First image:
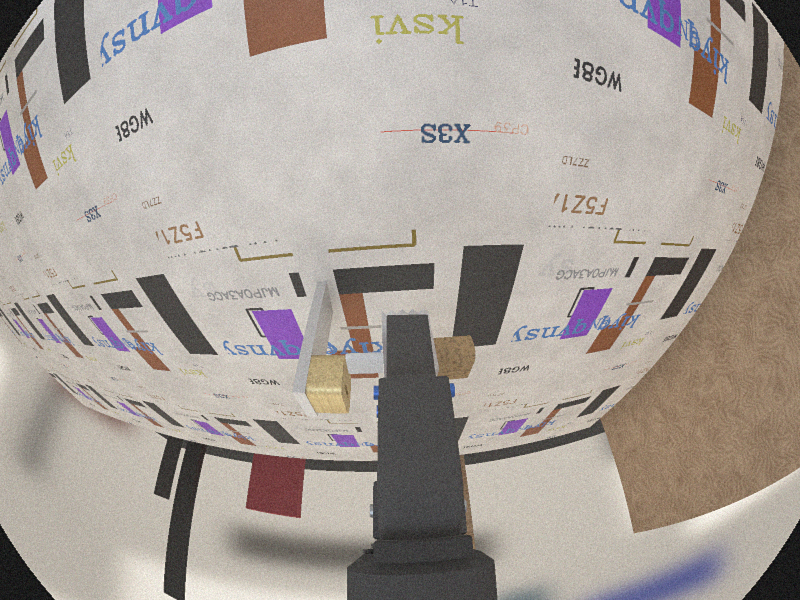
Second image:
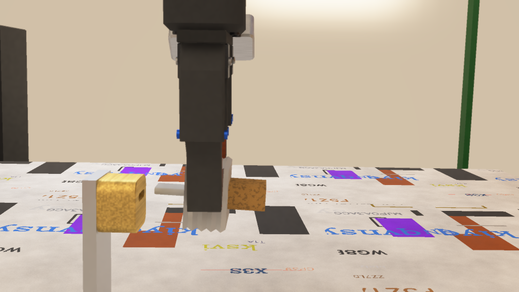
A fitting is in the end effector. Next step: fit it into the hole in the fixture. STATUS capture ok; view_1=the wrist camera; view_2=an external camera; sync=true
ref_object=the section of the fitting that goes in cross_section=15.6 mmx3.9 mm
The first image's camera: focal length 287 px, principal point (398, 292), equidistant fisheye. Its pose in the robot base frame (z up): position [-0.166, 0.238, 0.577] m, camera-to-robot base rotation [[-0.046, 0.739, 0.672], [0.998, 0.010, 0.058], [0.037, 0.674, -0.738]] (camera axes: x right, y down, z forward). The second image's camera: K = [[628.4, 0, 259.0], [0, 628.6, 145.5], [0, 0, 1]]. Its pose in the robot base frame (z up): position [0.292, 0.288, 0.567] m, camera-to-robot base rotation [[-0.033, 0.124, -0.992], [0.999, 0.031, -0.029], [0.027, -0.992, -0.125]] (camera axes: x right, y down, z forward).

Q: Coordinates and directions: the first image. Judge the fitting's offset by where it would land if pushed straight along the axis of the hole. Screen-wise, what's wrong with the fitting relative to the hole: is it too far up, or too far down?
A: It's too far up on the screen.
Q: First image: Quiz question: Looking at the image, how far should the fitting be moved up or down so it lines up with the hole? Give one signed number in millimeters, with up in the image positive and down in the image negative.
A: -13.6 mm
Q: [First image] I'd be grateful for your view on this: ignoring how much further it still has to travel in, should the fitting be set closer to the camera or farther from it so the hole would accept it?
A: farther
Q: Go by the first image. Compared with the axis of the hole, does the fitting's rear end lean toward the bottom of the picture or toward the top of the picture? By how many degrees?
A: 1° up
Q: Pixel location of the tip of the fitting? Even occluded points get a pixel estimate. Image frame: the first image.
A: (347, 364)
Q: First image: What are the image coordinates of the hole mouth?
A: (346, 389)
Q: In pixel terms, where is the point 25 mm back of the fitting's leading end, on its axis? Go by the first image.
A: (398, 362)
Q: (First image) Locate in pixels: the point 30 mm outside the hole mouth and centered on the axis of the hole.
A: (400, 389)
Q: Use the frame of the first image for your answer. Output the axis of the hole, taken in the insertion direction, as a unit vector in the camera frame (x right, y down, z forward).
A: [-1.00, 0.02, -0.03]
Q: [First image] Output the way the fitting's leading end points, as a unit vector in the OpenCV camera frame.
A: [-1.00, 0.03, -0.07]
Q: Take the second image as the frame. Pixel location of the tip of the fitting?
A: (156, 188)
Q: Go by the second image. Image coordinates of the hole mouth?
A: (141, 195)
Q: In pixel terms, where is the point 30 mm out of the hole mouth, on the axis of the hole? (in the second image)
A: (199, 196)
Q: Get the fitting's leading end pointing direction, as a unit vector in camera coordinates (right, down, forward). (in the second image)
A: [-1.00, -0.06, 0.00]
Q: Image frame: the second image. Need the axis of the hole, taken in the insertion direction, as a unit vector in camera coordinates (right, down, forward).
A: [-1.00, -0.03, -0.01]
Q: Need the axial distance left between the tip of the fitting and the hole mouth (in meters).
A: 0.0039
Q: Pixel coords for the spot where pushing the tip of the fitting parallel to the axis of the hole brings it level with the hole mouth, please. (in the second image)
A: (149, 188)
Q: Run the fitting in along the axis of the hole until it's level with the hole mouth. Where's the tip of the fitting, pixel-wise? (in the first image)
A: (339, 363)
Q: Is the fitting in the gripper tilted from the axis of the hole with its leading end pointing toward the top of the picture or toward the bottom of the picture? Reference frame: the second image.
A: up
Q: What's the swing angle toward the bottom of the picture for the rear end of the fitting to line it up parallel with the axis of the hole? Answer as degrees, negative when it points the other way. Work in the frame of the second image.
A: -2
